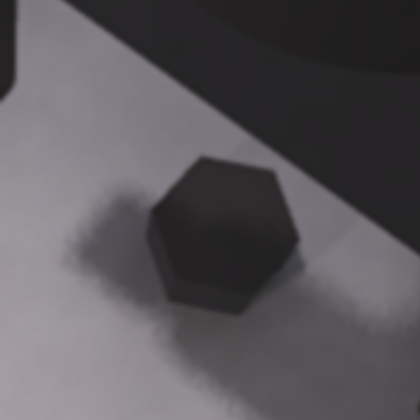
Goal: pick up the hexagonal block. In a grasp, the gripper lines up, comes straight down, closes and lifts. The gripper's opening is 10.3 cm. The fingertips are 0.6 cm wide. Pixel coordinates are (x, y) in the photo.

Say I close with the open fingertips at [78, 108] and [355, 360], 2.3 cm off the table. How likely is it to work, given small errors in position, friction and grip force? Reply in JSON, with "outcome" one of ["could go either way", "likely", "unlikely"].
{"outcome": "likely"}
